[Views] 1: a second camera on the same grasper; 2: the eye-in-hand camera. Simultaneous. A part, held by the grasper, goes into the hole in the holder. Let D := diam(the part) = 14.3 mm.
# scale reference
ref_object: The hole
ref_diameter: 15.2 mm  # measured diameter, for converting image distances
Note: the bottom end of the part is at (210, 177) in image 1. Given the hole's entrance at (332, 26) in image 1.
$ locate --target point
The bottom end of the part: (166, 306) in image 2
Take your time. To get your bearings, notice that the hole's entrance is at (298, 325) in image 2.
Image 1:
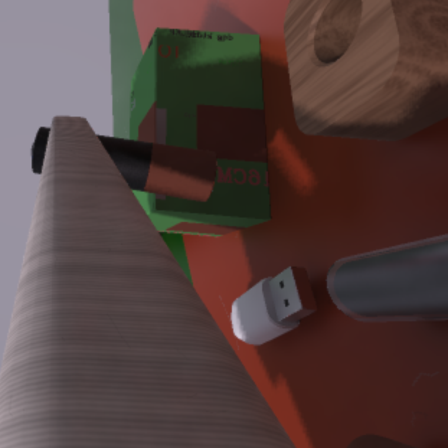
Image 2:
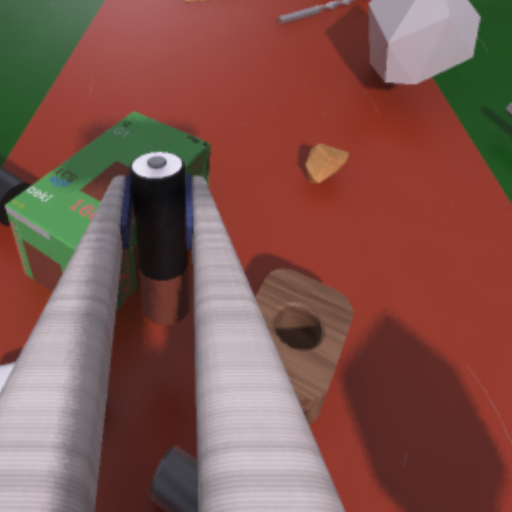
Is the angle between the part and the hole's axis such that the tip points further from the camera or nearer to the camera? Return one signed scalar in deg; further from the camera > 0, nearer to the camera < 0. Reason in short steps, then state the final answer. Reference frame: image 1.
If it were straight, the part would be seen about 68° from end-on
It's seen about 78° from end-on
Its tail end leans 78 - 68 = 10° further from the camera, so its tip points nearer to the camera
=> -10
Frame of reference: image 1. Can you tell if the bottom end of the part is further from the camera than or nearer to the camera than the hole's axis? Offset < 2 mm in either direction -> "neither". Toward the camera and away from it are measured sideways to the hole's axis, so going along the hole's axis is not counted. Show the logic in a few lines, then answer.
Image 1: tip at (210, 177), hole at (332, 26)
Image 2: tip at (166, 306), hole at (298, 325)
Let g be the gap along the axis, d the offset away from image 1's camera, and s the offset downward in image 1
s ≈ 38.3 mm
In image 1 it looks 16.7 mm out along the axis: 0.86 g + 0.5 d - 0.1 s = 16.7
In image 2 it looks -38.0 mm across the axis (right is positive): -0.78 d - 0.63 s = -38.0
Solving: g = 13.5 mm, d = 17.8 mm
=> Further
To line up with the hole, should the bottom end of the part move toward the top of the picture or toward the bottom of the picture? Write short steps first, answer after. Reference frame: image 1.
Tip at (210, 177), hole at (332, 26)
Gap along the axis ≈ 13.3 mm
Pushed straight in, it lands at (258, 181)
Its miss has a component of 158.4 px toward the bottom of the picture
Scale that way ≈ 4.14 px/mm
Offset = 158.4 / 4.14 = 38.3 mm
=> Up
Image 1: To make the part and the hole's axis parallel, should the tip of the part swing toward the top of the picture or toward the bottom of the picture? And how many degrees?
3 deg up
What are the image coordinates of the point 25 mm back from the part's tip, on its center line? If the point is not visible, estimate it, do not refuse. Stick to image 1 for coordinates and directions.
(119, 162)
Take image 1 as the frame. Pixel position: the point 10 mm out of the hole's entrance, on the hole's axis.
(285, 23)
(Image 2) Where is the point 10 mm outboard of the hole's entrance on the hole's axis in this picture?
(302, 307)
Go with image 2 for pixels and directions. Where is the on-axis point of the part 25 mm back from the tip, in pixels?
(162, 241)
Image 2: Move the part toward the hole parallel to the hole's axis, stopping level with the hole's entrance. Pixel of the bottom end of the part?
(167, 331)
